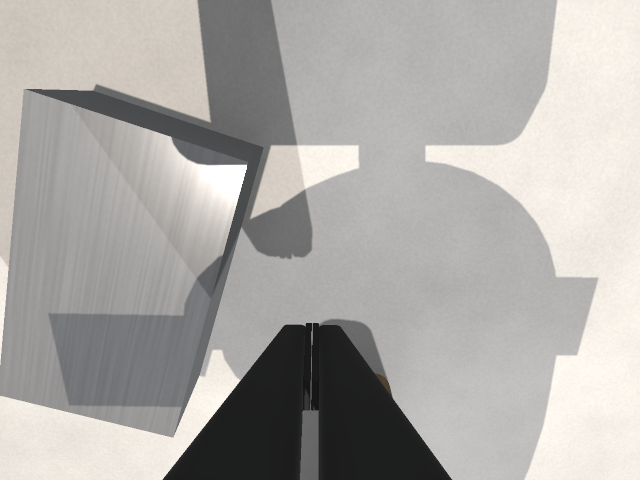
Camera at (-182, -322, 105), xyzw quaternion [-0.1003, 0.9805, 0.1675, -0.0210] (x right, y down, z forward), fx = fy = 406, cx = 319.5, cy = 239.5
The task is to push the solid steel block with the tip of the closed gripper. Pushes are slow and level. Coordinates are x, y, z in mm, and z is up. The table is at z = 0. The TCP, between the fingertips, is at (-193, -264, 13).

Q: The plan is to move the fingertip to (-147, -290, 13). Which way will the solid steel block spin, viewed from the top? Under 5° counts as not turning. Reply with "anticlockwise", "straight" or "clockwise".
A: anticlockwise

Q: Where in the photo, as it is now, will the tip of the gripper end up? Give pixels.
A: (139, 209)

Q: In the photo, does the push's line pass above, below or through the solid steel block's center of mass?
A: Above it
